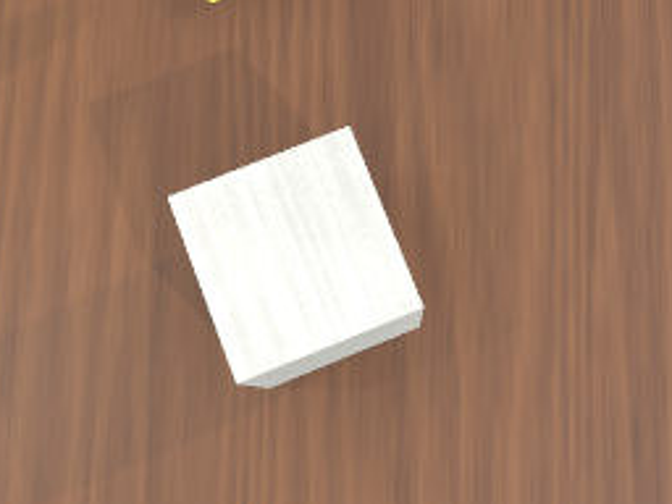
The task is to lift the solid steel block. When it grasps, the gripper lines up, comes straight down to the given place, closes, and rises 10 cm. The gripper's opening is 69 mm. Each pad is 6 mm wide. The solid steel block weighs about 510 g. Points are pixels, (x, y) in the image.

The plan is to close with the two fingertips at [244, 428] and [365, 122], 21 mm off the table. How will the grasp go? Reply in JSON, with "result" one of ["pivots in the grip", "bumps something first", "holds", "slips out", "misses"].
{"result": "holds"}
